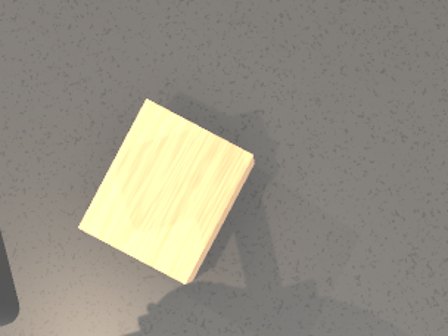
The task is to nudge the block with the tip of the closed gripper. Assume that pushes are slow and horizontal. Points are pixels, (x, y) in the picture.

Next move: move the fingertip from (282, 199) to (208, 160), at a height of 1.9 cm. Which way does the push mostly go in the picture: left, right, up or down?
left

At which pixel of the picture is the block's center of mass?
(170, 194)

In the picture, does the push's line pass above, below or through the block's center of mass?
Above it

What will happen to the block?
It slides, and turns counterclockwise by about 30° (seen from above).
